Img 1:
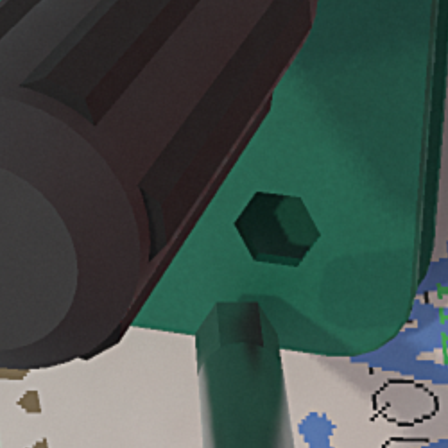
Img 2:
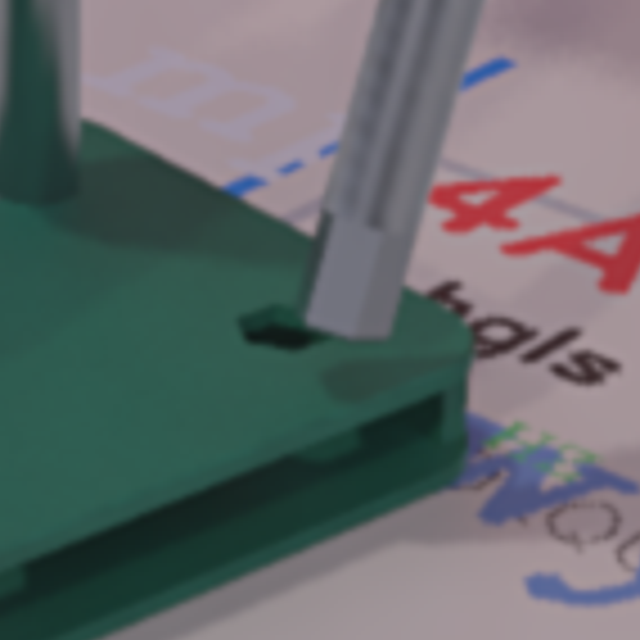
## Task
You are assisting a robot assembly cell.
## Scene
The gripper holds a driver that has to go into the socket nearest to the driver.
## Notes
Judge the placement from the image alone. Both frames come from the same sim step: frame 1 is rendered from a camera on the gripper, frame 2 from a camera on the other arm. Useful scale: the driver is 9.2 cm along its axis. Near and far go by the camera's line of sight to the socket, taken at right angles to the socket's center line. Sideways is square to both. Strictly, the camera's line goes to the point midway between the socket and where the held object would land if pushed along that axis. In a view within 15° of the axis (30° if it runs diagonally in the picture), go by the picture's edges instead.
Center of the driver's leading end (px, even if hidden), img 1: (235, 331)
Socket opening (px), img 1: (277, 229)
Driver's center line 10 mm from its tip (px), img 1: (241, 380)
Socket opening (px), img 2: (284, 327)
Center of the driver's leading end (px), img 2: (339, 328)
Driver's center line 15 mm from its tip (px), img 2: (386, 159)
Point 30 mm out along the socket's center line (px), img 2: (297, 7)
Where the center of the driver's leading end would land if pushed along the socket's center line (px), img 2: (336, 380)
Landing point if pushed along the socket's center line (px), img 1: (247, 310)
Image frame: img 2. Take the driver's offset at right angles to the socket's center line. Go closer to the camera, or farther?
Farther.
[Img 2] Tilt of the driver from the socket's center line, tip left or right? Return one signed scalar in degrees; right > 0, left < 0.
-13
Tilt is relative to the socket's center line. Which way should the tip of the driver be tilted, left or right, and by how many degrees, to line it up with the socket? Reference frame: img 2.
Right, 13 degrees
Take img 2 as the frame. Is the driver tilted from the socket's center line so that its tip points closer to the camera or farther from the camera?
Closer
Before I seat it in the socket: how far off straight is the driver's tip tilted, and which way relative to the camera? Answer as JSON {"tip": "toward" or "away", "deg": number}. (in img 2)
{"tip": "toward", "deg": 12}
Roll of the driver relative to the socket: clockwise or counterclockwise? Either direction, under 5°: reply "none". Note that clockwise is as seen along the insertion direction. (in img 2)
none
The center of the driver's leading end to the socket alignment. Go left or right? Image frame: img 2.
Left
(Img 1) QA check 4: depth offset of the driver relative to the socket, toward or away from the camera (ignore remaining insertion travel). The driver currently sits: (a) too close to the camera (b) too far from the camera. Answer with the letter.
b
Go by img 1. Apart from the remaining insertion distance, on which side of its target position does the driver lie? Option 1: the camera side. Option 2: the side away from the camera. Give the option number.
2
